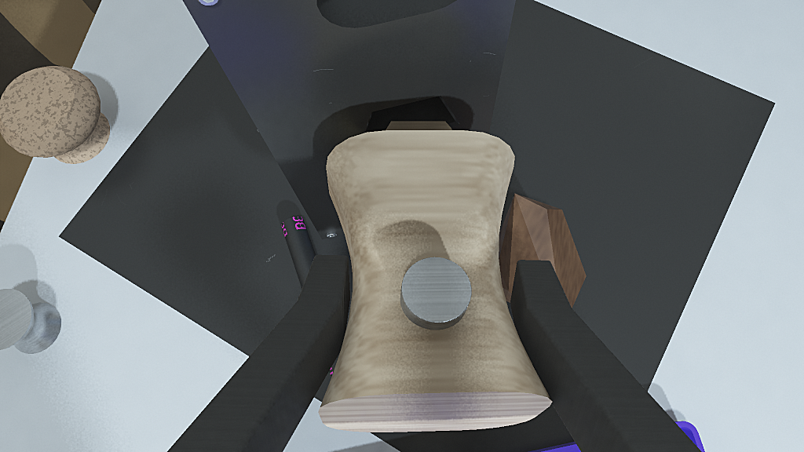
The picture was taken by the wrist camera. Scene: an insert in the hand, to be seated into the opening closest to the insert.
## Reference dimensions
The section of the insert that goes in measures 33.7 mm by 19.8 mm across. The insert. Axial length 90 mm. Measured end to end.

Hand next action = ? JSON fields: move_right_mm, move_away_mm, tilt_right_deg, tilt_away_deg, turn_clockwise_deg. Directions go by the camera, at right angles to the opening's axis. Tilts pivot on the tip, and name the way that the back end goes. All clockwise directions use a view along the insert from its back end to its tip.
{"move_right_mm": -1.4, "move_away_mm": -1.9, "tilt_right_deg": 10, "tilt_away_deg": 11, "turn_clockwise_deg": -7}
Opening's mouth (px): (407, 121)
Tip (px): (416, 137)
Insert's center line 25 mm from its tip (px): (420, 201)
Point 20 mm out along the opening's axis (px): (422, 174)
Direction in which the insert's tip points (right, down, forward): [-0.03, -0.88, 0.47]
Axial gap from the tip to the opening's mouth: 5.7 mm
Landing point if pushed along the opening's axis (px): (412, 122)
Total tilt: 14.6°
